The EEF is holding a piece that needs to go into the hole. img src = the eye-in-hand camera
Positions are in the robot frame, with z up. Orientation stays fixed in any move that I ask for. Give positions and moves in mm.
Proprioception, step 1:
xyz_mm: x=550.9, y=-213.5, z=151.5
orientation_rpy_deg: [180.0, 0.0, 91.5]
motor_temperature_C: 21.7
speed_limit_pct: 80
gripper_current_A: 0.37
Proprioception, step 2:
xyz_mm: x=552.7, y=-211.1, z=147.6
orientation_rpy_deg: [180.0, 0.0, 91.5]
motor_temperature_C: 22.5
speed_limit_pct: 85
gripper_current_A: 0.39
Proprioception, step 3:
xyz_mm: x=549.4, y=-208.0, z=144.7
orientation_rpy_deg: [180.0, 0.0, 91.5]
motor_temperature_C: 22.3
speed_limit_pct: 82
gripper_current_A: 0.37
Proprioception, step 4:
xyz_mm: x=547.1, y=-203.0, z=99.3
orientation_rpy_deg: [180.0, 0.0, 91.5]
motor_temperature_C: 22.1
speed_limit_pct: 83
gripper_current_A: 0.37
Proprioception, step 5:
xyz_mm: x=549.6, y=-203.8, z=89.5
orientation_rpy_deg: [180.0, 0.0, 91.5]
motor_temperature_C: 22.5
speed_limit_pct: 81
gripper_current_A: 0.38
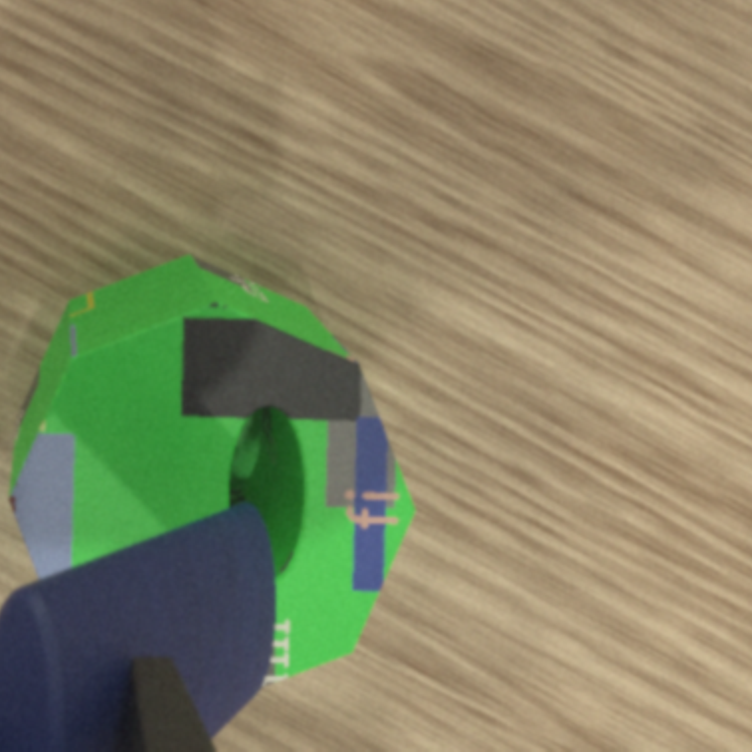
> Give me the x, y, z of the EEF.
x=549.6, y=-203.8, z=89.5

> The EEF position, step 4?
x=547.1, y=-203.0, z=99.3
